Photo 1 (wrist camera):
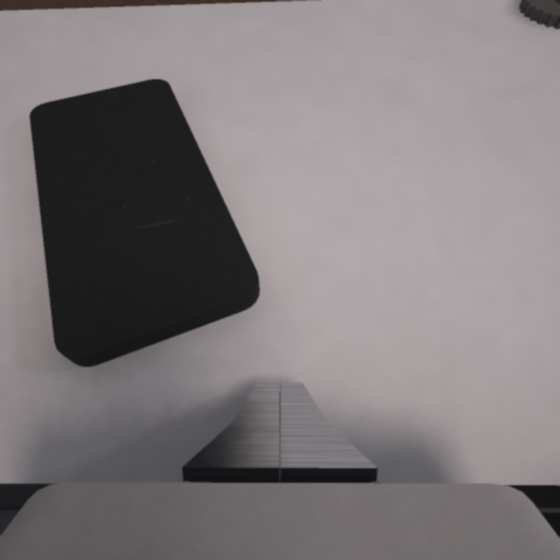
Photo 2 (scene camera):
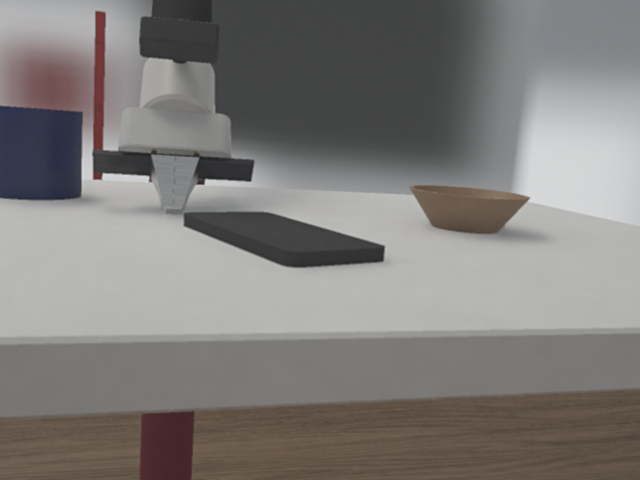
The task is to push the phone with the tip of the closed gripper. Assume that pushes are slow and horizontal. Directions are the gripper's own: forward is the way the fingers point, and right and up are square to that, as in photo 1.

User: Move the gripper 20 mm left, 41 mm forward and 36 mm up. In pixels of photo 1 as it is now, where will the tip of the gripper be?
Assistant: [230, 254]

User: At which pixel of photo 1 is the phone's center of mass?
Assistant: [129, 189]

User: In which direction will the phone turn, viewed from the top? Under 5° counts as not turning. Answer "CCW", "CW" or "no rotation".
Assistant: CCW

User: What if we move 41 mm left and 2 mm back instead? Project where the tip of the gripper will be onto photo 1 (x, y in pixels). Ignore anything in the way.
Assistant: [151, 396]

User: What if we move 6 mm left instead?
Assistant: [261, 392]
